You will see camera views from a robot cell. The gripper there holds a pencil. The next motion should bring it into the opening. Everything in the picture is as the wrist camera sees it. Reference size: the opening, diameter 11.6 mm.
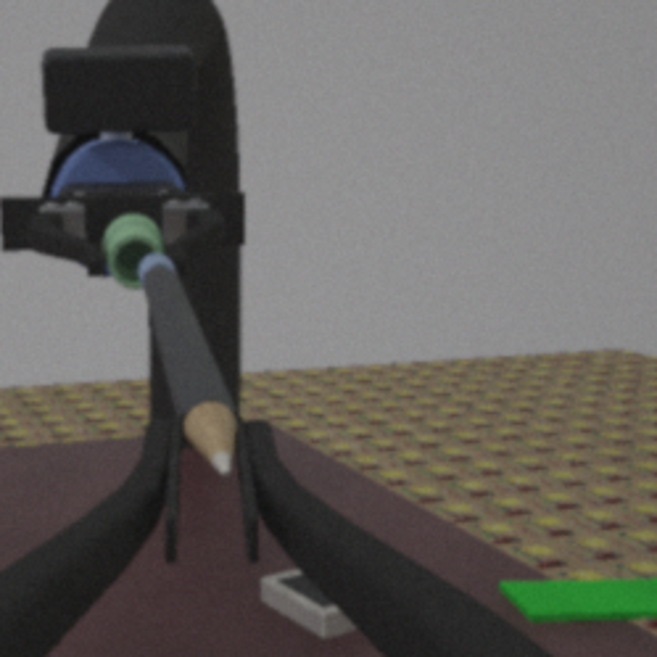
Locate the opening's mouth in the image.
(136, 262)
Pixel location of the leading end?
(156, 270)
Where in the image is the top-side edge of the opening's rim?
(136, 241)
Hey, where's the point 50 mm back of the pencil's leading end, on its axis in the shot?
(172, 317)
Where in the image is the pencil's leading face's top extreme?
(156, 256)
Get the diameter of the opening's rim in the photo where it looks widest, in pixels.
42 px
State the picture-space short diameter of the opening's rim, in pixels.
41 px
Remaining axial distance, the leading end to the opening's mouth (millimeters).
Hard to tell from nearly end-on: probably 8 to 37 mm. A look from the side would settle it.
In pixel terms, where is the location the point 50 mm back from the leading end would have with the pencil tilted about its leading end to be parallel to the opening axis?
(165, 305)
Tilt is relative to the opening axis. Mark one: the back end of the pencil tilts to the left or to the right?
right
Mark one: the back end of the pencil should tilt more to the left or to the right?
left
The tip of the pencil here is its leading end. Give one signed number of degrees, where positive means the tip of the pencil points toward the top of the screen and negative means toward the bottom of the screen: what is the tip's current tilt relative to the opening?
3
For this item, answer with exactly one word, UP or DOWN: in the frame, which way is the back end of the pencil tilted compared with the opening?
DOWN
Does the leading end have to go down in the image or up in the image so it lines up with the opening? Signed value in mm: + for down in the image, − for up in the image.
0.1
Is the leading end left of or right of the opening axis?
right
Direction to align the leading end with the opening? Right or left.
left
